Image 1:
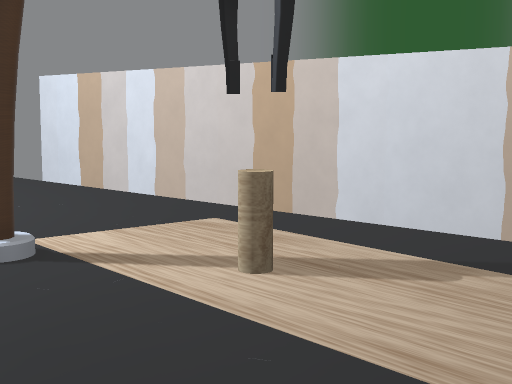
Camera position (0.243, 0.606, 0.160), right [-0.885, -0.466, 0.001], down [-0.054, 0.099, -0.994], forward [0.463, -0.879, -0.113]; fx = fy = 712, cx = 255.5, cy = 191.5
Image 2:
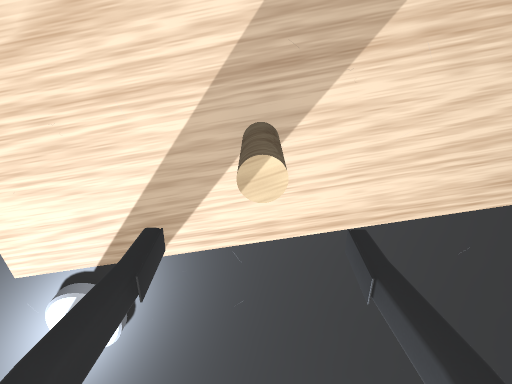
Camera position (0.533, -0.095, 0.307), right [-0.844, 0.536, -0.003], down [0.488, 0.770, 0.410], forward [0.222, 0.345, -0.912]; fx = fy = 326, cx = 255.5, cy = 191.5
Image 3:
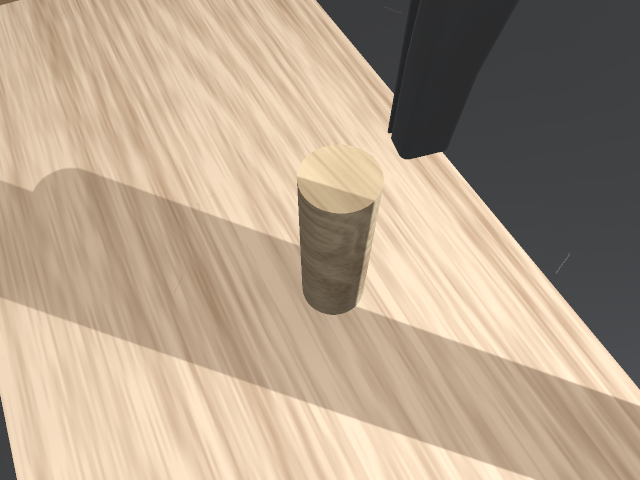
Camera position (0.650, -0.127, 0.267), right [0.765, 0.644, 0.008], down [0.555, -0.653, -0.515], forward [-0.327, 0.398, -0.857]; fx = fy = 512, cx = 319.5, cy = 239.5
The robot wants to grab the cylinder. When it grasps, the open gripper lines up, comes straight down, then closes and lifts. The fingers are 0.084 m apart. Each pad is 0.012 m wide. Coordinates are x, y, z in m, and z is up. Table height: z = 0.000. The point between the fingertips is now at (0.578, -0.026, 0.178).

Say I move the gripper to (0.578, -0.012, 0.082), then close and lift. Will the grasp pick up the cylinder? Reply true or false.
true

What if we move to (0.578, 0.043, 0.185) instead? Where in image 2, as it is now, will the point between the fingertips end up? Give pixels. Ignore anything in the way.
(326, 342)

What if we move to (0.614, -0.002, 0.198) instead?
(215, 336)
